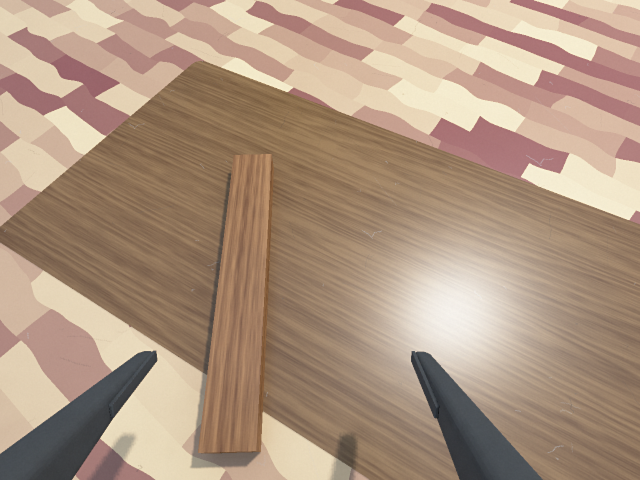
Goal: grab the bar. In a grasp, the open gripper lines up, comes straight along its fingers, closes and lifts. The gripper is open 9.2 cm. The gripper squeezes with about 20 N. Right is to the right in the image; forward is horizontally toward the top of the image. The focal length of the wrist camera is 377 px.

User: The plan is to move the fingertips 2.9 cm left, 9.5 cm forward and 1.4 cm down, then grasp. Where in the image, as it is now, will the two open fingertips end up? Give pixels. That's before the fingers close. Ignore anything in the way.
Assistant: [151, 177] and [326, 177]

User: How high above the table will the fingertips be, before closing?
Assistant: 4.4 cm

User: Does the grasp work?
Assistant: No.

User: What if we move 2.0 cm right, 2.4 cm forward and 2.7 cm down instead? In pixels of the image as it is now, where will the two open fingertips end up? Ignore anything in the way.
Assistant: [234, 317] and [435, 317]

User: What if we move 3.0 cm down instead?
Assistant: [183, 372] and [397, 372]

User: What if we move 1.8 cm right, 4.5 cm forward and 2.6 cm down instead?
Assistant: [235, 273] and [425, 274]

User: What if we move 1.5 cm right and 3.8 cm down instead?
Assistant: [221, 376] and [426, 376]
